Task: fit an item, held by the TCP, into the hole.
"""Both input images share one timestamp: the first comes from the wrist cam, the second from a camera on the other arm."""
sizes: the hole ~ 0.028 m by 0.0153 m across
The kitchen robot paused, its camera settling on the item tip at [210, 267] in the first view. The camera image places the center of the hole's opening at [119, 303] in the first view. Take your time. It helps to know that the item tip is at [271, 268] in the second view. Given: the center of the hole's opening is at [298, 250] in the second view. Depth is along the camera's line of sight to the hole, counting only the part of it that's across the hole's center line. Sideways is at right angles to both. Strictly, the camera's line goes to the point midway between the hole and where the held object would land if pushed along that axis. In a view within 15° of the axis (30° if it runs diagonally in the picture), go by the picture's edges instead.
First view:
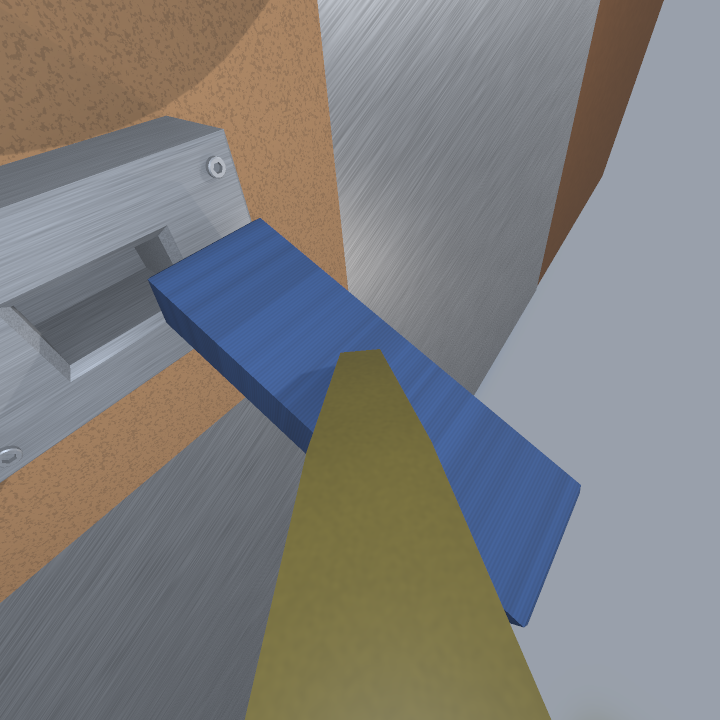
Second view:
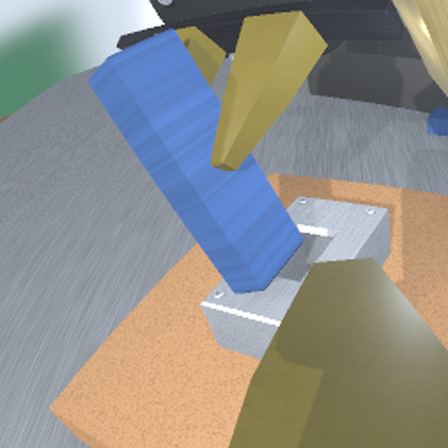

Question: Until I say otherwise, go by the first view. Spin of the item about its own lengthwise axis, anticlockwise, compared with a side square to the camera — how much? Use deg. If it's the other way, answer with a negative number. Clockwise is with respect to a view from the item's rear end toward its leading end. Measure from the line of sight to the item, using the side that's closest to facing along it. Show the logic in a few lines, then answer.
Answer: Across its leading end, its midline runs from [158, 297] to [254, 241]
Square to the camera, that would run from [170, 309] to [250, 226]
So it's rolled about 25° clockwise
So: -25
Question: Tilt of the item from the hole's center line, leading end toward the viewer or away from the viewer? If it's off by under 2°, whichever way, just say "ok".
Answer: toward
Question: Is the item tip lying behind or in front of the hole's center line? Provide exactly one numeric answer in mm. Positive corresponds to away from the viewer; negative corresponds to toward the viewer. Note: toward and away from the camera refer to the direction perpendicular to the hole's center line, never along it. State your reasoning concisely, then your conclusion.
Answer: The first view: leading end at [210, 267], hole at [119, 303]
The second view: leading end at [271, 268], hole at [298, 250]
Let g be the gap along the axis, d the offset away from the first view's camera, and s the offset downward in the first view
s ≈ -16.7 mm
In the first view it looks 6.8 mm out along the axis: 0.51 g + 0.85 d + 0.16 s = 6.8
In the second view it looks -3.8 mm out along the axis: 0.81 g + 0.11 d + 0.57 s = -3.8
Solving: g = 6.0 mm, d = 7.5 mm
So: 7.5
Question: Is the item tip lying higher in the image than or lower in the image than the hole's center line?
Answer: higher
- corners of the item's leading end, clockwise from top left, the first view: [150, 277], [253, 220], [255, 260], [166, 315]
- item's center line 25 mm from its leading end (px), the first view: [292, 339]
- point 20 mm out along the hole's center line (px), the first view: [171, 343]
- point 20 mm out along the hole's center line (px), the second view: [288, 206]
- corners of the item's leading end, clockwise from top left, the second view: [277, 249], [302, 243], [264, 290], [239, 294]
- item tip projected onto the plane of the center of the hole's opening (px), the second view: [275, 281]
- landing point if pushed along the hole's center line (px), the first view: [194, 258]
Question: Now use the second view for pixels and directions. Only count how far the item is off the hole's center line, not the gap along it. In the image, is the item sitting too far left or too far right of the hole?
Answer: Left
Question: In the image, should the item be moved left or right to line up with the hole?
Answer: Right
